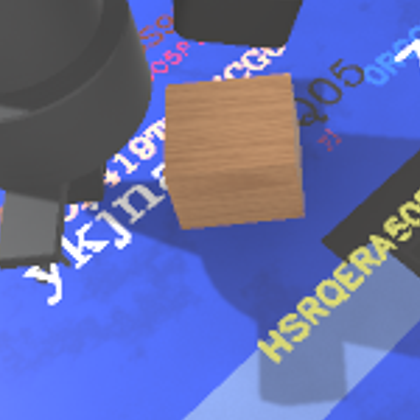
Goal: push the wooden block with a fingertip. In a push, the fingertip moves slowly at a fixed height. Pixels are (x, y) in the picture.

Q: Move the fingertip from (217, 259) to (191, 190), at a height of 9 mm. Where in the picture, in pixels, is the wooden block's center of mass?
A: (235, 151)

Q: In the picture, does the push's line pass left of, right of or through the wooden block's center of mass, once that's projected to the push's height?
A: Left of it

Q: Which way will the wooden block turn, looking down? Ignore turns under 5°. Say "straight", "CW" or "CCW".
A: CW
